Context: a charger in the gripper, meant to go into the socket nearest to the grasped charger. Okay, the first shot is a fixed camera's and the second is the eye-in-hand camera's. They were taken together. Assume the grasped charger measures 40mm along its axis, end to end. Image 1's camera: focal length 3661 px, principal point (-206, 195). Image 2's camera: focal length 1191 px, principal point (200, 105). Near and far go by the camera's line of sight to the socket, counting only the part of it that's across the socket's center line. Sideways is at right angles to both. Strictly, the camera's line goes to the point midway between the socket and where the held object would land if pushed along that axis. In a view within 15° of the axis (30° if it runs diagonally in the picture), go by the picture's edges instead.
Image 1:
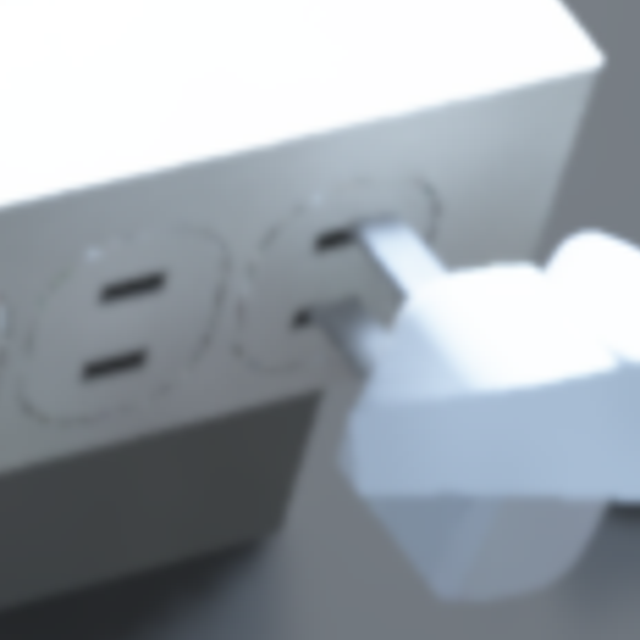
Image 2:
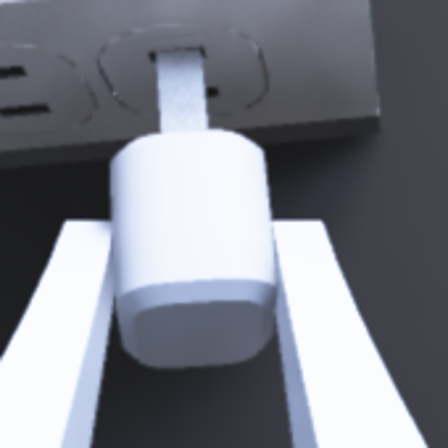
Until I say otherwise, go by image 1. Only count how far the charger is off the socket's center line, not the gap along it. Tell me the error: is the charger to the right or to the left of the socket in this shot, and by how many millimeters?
To the right, 2.2 millimeters
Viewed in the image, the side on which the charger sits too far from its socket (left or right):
Right
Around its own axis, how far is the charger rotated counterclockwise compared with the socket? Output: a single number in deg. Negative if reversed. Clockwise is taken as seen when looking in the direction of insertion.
-10
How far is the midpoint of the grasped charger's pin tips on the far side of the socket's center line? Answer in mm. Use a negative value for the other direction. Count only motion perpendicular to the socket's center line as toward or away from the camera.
-3.6
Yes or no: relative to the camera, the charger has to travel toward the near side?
No
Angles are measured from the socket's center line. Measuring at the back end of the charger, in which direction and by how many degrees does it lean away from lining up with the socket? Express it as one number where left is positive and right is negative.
-4°
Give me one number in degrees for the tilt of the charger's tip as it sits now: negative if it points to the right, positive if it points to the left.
+4°
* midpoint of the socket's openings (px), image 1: (335, 275)
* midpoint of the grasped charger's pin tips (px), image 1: (349, 262)
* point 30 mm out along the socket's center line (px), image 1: (464, 467)
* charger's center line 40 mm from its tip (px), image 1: (549, 509)
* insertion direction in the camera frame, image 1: [-0.38, -0.68, 0.62]
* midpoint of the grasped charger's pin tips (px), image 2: (179, 73)
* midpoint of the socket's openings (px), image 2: (185, 75)
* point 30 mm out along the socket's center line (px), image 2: (188, 263)
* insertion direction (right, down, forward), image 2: [-0.02, -0.89, 0.45]
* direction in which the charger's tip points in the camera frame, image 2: [-0.07, -0.87, 0.49]
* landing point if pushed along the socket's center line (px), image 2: (178, 62)
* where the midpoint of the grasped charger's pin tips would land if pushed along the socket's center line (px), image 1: (341, 249)
